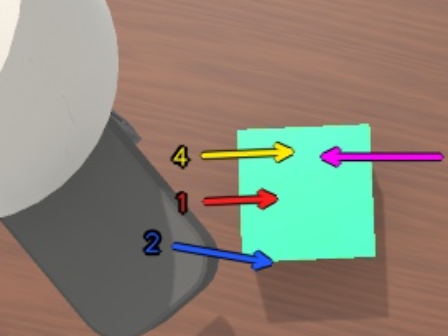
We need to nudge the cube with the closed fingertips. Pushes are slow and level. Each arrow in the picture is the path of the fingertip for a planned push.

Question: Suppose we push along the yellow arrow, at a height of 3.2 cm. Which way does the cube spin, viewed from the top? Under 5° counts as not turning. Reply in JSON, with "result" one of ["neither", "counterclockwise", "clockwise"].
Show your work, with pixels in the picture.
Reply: The push goes from (203, 155) to (290, 151).
In the picture, it goes mostly right.
The center of mass is at (306, 196).
The push's line passes above the center of mass.
Pushing right, above the center of mass, turns it clockwise.
Answer: {"result": "clockwise"}
